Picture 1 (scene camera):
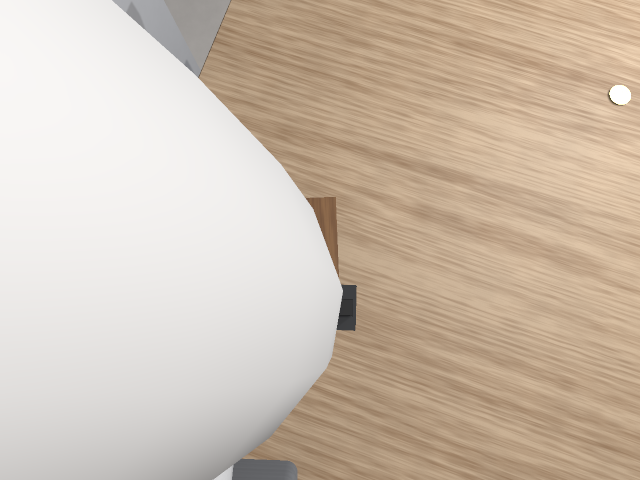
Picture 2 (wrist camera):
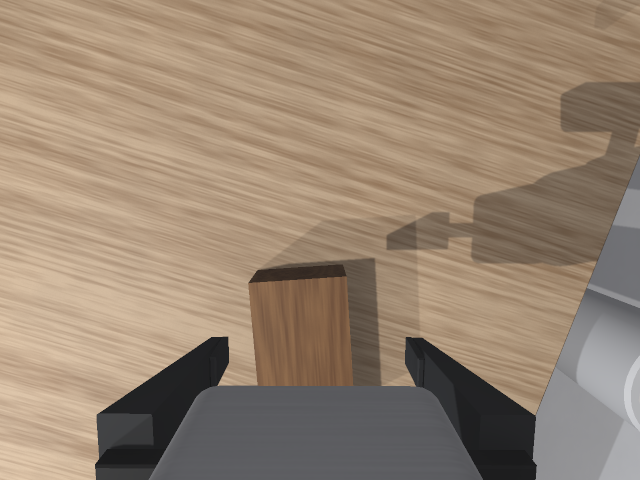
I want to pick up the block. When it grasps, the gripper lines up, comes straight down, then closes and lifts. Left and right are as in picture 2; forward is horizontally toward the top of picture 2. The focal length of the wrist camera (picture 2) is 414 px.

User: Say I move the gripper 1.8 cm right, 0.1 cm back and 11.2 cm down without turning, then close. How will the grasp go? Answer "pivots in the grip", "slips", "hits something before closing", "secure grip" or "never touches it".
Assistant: never touches it

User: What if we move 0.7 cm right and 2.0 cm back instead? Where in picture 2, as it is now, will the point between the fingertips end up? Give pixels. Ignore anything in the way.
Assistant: (333, 398)

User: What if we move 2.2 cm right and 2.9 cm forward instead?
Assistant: (376, 276)

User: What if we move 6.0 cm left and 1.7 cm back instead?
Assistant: (160, 391)

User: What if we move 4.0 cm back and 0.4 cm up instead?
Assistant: (317, 452)

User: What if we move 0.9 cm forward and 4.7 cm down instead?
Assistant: (317, 295)

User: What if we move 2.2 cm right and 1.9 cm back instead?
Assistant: (373, 397)

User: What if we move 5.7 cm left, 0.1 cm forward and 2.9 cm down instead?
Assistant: (190, 321)

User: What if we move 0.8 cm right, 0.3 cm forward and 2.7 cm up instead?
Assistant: (341, 374)
